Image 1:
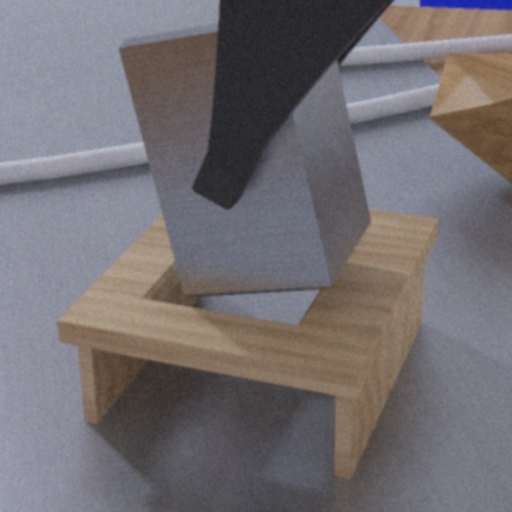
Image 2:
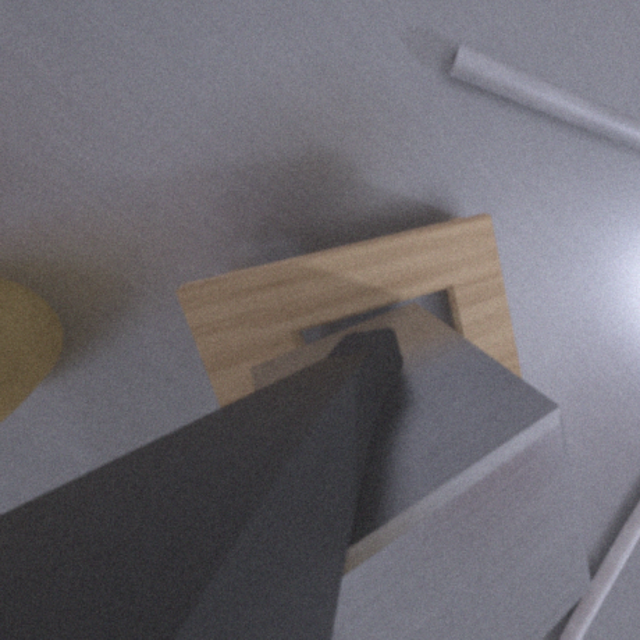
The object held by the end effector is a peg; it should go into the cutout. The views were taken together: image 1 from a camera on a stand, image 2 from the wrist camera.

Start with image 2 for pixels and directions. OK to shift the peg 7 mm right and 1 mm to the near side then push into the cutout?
No. Swing the peg's rear end 13.0 degrees left, pivoting on its leading end. Then make that move, and guide it straight in.
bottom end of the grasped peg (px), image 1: (281, 262)
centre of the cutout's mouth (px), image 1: (247, 273)
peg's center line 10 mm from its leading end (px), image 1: (270, 217)
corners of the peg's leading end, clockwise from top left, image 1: (240, 240), (365, 230), (328, 289), (193, 297)
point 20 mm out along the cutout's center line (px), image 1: (244, 184)
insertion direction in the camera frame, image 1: [0.06, 0.92, 0.40]
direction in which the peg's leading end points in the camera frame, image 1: [0.25, 0.93, 0.28]
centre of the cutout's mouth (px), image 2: (395, 373)
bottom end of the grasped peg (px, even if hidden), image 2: (359, 394)
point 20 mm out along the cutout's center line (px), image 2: (405, 424)
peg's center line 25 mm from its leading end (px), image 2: (400, 459)
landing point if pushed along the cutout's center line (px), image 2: (359, 385)
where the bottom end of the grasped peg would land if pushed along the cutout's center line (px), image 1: (281, 279)
